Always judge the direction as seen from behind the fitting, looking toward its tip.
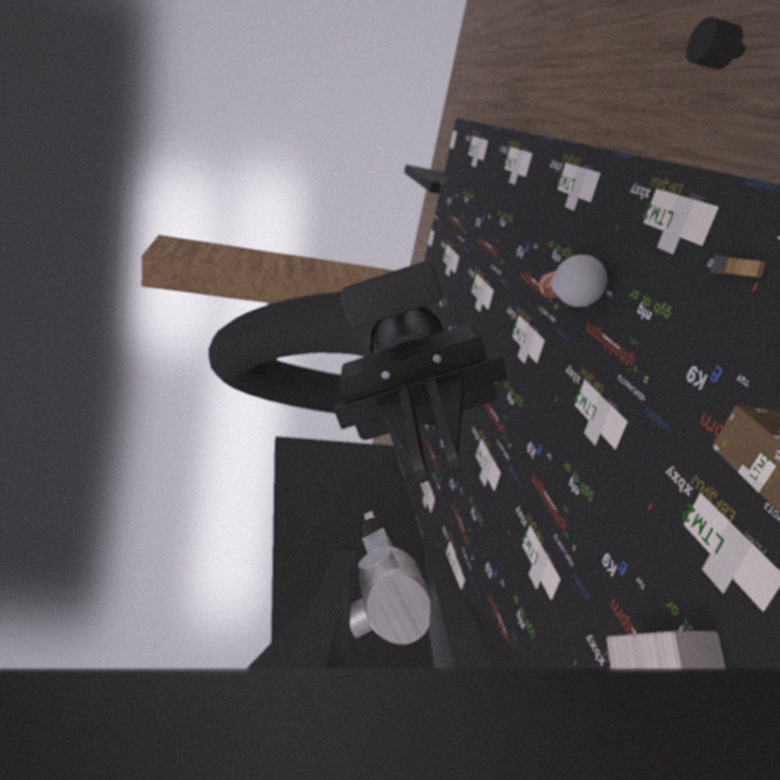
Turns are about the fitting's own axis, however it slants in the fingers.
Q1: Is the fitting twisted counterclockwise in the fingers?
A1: Yes
